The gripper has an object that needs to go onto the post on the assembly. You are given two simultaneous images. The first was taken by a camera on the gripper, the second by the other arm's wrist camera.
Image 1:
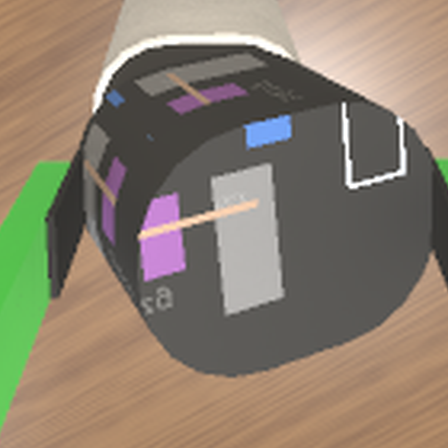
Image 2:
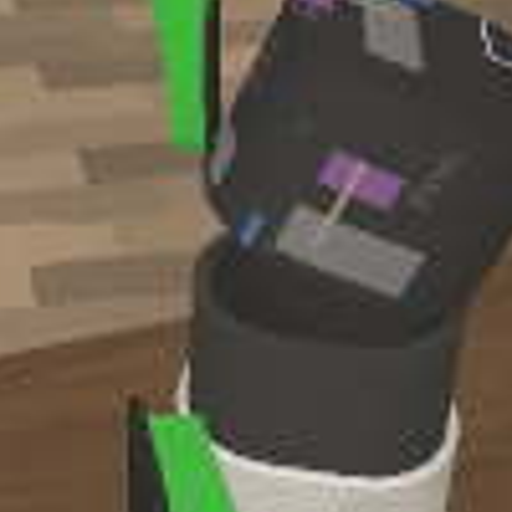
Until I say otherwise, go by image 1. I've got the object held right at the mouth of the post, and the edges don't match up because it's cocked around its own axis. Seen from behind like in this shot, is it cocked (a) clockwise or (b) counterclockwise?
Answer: b

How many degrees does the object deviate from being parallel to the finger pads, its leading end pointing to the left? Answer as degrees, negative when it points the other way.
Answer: 24
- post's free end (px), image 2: x=327, y=285
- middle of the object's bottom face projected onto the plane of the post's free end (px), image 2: x=332, y=266
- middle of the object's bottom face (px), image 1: x=208, y=158

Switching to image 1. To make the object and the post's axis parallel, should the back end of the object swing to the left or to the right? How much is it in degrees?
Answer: 21 degrees left
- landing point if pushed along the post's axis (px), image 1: x=207, y=140

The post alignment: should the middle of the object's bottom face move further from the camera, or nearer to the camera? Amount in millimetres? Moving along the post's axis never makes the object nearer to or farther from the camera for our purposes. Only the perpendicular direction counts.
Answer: 4.9 mm further

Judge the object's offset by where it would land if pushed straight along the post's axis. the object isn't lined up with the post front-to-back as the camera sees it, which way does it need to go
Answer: back, away from the camera
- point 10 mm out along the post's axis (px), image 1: x=206, y=189
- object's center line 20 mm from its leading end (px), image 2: x=396, y=124
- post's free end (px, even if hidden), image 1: x=205, y=166
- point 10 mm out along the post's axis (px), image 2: x=332, y=233

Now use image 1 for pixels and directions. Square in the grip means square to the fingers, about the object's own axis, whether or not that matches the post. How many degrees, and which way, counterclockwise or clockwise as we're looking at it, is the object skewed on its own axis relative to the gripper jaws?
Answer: 5 degrees counterclockwise

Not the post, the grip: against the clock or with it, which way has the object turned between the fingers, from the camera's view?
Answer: against
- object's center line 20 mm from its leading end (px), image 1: x=257, y=202
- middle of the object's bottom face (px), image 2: x=337, y=222

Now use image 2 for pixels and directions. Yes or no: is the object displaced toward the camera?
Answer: No

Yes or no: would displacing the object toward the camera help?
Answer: Yes
